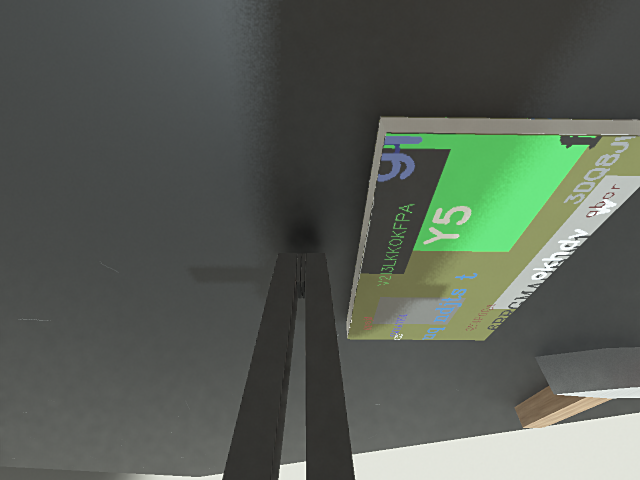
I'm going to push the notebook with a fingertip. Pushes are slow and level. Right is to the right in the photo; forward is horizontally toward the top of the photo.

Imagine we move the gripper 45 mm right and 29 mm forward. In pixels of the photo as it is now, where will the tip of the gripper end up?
(405, 221)

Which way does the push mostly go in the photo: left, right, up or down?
right

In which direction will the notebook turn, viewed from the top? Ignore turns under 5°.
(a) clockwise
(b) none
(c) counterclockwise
a
